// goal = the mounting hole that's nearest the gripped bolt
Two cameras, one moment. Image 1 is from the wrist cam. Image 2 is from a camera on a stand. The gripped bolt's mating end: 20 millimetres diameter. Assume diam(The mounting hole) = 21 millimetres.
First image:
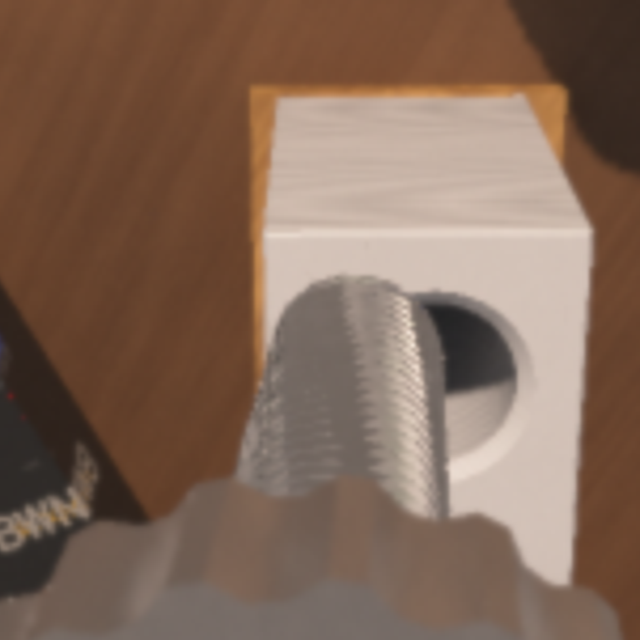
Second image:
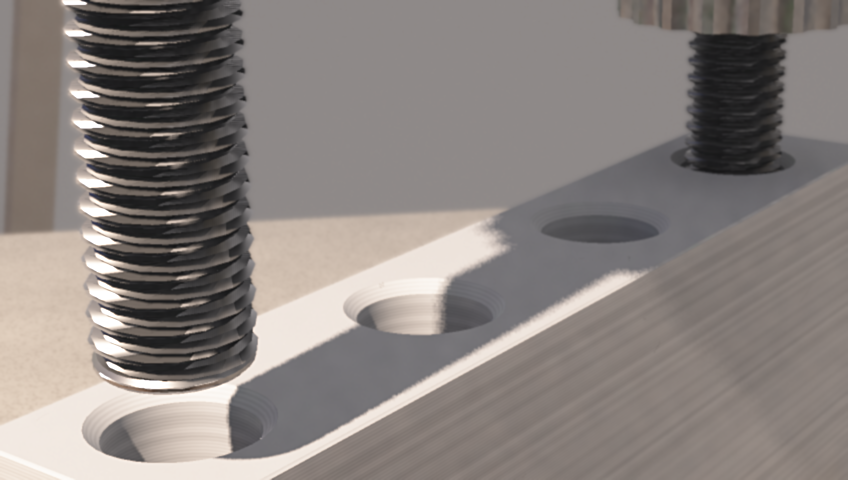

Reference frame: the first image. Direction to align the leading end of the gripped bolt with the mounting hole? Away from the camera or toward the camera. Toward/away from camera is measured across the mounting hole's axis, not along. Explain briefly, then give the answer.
The first image: tip at (355, 356), mounting hole at (432, 389)
The second image: tip at (175, 360), mounting hole at (180, 420)
Let g be the gap along the axis, d the offset away from the first image's camera, and s the offset to the right in the first image
s ≈ -8.5 mm
In the first image it looks -5.1 mm out along the axis: 0.35 g + 0.93 d + 0.05 s = -5.1
In the second image it looks 7.1 mm out along the axis: 0.91 g + 0.31 d + 0.26 s = 7.1
Solving: g = 13.7 mm, d = -10.2 mm
=> Away
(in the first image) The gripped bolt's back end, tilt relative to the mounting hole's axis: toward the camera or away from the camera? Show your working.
If it were straight, the gripped bolt would be seen about 19° from end-on
It's seen about 17° from end-on
Its back end leans 19 - 17 = 2° toward the camera, so its tip points away from the camera
=> Toward
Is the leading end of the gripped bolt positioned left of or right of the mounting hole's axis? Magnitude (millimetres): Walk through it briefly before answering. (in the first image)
Tip at (355, 356), mounting hole at (432, 389)
Gap along the axis ≈ 13.7 mm
Pushed straight in, it lands at (353, 318)
Its miss has a component of 70.6 px left
Scale that way ≈ 8.29 px/mm
Offset = 70.6 / 8.29 = 8.5 mm
=> 8.5 mm left
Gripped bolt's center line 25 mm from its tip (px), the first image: (347, 431)
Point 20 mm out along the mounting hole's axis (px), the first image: (442, 452)
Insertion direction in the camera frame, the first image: [0.02, -0.42, 0.91]
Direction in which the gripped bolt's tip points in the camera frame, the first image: [0.07, -0.39, 0.92]
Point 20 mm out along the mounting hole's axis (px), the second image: (170, 273)
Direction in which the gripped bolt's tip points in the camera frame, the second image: [0.00, 0.93, 0.36]
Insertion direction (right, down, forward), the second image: [0.02, 0.95, 0.31]
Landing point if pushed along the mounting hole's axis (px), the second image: (182, 465)
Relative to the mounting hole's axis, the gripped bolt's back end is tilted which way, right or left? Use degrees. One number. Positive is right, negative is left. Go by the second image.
0
